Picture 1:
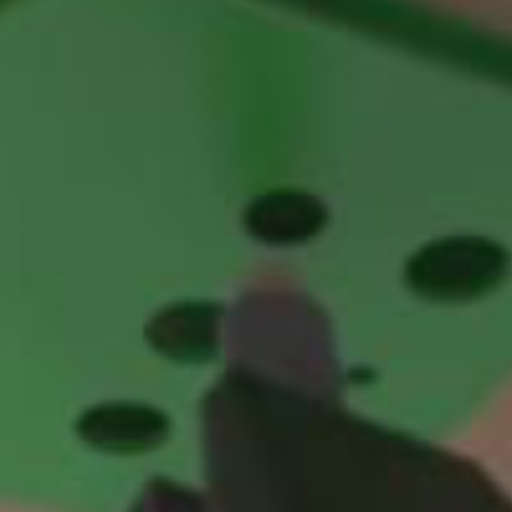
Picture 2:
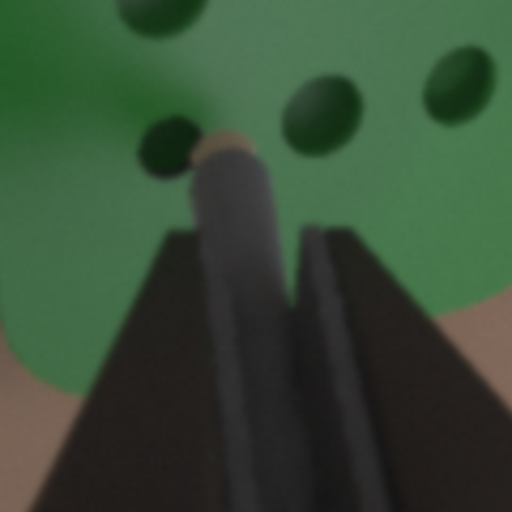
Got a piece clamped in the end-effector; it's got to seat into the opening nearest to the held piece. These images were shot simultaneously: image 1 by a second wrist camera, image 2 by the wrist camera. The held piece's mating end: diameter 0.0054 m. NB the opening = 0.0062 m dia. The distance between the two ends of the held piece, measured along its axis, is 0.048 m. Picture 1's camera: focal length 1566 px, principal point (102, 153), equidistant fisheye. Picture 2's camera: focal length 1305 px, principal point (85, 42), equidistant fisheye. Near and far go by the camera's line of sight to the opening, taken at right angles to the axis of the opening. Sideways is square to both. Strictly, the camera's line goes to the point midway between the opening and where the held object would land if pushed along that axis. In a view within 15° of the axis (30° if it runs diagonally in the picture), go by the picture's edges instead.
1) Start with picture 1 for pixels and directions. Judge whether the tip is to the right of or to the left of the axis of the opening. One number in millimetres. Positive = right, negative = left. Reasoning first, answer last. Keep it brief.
Tip at (270, 288), opening at (285, 218)
Gap along the axis ≈ 3.7 mm
Pushed straight in, it lands at (268, 249)
Its miss has a component of 19.5 px left
Scale that way ≈ 13.41 px/mm
Offset = 19.5 / 13.41 = 1.5 mm
Answer: -1.5
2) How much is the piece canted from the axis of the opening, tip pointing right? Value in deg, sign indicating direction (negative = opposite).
-3
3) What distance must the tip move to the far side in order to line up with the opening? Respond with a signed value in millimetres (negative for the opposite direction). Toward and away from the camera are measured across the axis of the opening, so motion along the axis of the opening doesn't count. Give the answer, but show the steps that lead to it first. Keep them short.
Picture 1: tip at (270, 288), opening at (285, 218)
Picture 2: tip at (224, 154), opening at (171, 148)
Let g be the gap along the axis, d the offset away from picture 1's camera, and s the offset to the right in picture 1
s ≈ -1.5 mm
In picture 1 it looks 5.0 mm out along the axis: 0.75 g + 0.66 d + 0.01 s = 5.0
In picture 2 it looks 3.4 mm across the axis (right is positive): 1.0 d + 0.01 s = 3.4
Solving: g = 3.7 mm, d = 3.4 mm
Answer: -3.4
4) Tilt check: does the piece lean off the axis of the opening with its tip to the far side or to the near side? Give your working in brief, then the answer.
If it were straight, the piece would be seen about 51° from end-on
It's seen about 34° from end-on
Its back end leans 51 - 34 = 17° to the near side, so its tip points to the far side
Answer: Far side
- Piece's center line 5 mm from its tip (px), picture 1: (276, 327)
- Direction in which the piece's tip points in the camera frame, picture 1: [0.00, -0.48, 0.88]
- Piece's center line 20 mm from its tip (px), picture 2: (247, 299)
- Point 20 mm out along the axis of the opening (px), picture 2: (257, 259)
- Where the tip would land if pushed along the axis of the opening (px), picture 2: (209, 136)
